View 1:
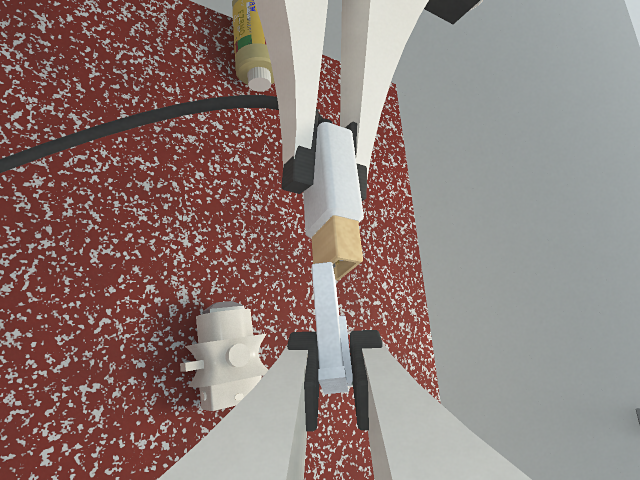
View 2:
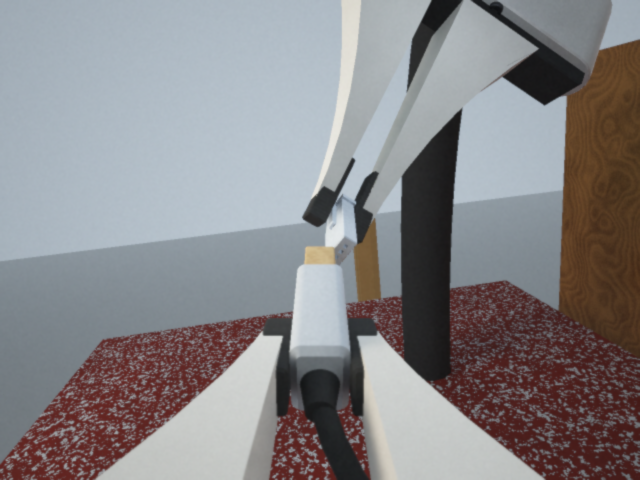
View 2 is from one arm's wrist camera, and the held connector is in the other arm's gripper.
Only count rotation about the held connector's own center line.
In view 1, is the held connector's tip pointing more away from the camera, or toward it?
Away

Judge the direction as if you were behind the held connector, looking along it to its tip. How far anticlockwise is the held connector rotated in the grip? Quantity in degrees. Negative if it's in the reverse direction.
+4
